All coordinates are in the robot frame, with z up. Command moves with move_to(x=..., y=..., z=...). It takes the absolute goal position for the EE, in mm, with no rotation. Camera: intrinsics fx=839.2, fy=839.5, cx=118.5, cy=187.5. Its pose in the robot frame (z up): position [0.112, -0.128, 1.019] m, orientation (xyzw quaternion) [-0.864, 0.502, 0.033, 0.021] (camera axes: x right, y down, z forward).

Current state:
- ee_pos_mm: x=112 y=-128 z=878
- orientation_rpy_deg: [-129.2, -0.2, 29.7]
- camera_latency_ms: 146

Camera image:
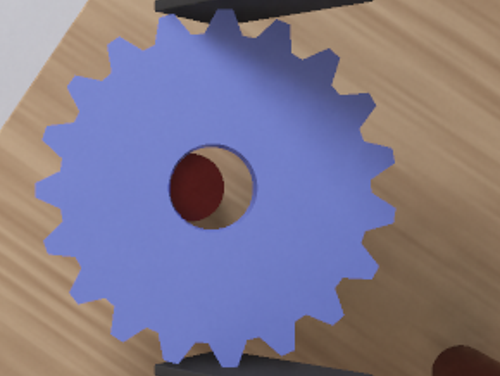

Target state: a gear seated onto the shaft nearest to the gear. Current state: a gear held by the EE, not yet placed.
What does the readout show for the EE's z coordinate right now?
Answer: 878 mm
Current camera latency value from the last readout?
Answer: 146 ms
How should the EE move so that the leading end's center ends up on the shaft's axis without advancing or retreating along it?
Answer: move_to(x=110, y=-125, z=878)
